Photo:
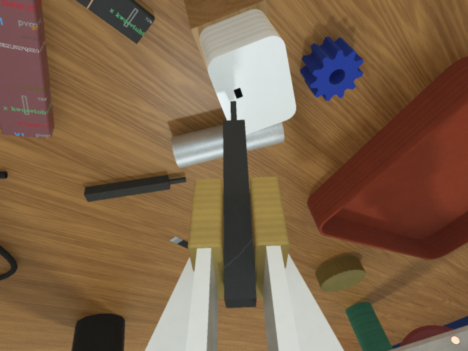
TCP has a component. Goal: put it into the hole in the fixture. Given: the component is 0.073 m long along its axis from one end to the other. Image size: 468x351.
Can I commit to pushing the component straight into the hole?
No. Swing the component's back end 11° right and 4° closer to the camera, pivoting on its tip. Turn it 14° counterclockwise, as seen from its back end. Move the component 3.3 mm right and 2.0 mm closer to the camera. Then push it straight in.

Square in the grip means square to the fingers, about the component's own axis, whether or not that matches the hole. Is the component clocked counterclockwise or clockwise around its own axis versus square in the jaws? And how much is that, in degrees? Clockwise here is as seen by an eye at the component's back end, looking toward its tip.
Hard to tell from this view: somewhere between 7° clockwise and 21° counterclockwise. A closer look or another angle would help.

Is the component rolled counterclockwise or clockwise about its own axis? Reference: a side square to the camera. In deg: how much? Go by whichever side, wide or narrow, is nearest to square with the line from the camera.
Can't tell exactly from this view: probably between 22° clockwise and 6° counterclockwise. I'd look again from closer, or from another side.

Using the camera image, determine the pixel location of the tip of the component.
[233, 104]

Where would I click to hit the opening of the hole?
[238, 93]

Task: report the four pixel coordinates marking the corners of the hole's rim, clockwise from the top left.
[233, 90], [240, 87], [243, 96], [236, 99]

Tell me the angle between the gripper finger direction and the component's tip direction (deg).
11°

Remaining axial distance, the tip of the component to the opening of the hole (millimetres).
3.1 mm

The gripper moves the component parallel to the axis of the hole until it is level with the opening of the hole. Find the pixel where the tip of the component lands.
[231, 100]
